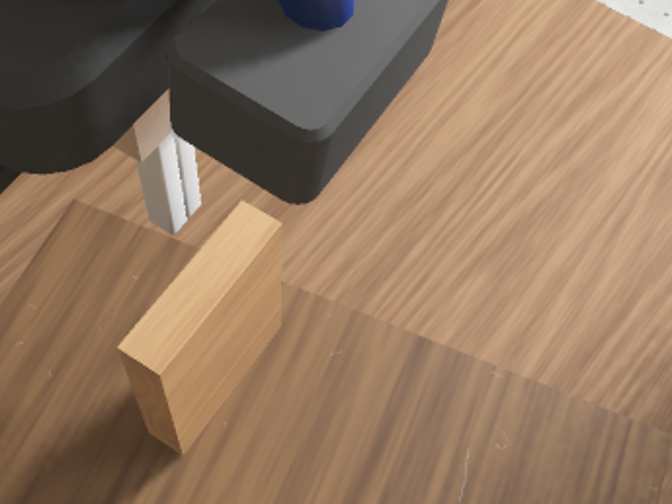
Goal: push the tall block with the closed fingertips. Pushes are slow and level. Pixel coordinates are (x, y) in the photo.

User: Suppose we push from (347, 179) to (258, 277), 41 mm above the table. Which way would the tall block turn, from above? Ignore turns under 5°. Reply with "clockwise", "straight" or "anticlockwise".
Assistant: straight
